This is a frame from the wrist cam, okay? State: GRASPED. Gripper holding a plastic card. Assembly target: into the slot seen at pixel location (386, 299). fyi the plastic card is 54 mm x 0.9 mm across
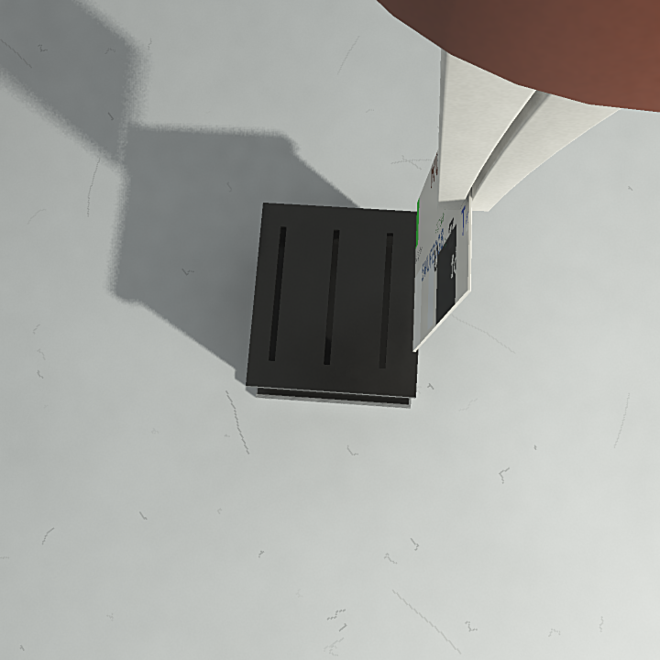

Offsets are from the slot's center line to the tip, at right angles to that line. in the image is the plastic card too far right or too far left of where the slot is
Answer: too far right
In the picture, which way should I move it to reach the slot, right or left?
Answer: left
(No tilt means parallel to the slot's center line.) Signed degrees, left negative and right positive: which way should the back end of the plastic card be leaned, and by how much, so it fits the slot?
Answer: -3°
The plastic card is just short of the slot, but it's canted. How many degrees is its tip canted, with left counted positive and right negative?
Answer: +3°
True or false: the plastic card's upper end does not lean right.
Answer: false
